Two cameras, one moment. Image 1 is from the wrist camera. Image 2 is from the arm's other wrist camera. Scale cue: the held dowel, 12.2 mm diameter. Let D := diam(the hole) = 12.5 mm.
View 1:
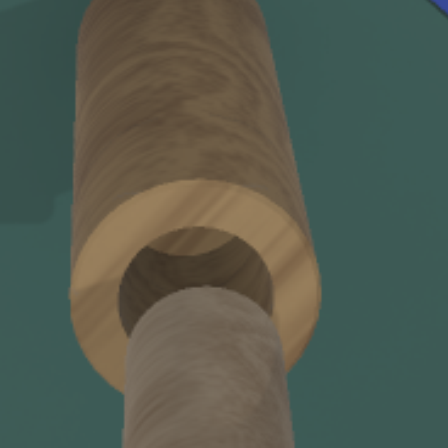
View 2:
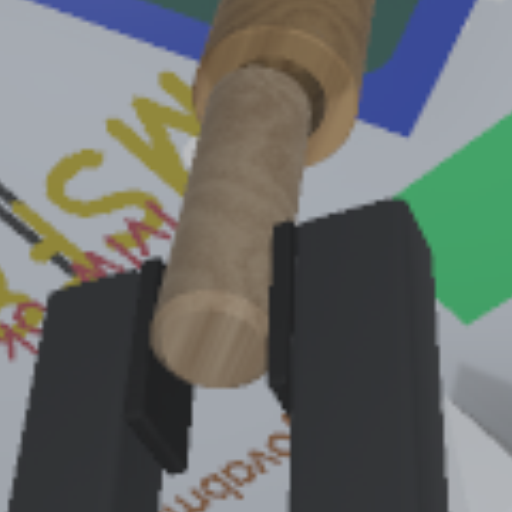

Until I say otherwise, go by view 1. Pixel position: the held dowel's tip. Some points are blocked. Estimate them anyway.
(204, 351)

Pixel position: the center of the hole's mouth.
(196, 299)

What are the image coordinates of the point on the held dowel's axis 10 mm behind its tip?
(207, 424)

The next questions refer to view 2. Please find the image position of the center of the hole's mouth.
(274, 102)

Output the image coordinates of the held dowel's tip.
(259, 106)

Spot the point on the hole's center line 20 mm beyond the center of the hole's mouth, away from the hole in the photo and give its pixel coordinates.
(251, 196)

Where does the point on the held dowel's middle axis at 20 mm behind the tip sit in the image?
(240, 204)

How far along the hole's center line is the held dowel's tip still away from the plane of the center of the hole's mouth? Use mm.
4.1 mm

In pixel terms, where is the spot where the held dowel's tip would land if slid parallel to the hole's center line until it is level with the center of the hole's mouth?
(263, 89)

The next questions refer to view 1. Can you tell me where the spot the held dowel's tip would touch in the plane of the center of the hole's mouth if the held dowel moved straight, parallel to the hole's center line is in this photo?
(201, 324)

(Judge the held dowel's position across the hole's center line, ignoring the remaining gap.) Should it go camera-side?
Yes.

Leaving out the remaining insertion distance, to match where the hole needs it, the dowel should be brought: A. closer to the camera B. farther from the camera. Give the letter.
A

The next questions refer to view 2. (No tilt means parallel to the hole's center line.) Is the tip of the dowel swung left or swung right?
It's swung left.

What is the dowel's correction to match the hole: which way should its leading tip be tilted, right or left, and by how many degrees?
Right, 2 degrees
